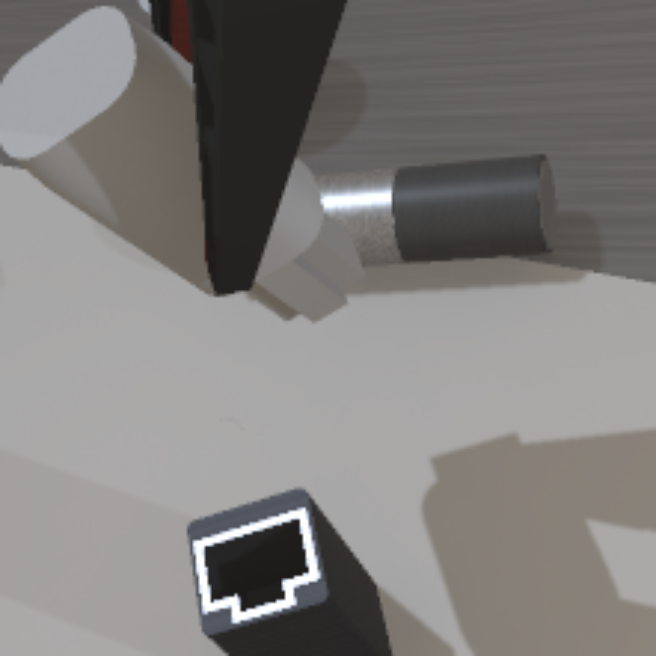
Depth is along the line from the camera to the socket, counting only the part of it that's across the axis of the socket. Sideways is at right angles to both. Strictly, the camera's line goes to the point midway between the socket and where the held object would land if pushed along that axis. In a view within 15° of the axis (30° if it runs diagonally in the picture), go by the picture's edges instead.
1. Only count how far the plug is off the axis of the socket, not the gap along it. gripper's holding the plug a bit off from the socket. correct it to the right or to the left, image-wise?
to the left
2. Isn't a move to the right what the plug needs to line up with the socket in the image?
No
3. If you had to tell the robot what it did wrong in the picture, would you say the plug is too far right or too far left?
I'd say it's too far right.
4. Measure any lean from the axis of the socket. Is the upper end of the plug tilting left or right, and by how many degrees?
Left, 14 degrees
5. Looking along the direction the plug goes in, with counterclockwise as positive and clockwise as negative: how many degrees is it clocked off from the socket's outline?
4°
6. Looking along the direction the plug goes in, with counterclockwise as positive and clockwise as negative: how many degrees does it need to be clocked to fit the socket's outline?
-4°
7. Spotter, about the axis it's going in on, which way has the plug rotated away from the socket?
Counterclockwise
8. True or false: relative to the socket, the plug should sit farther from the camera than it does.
False
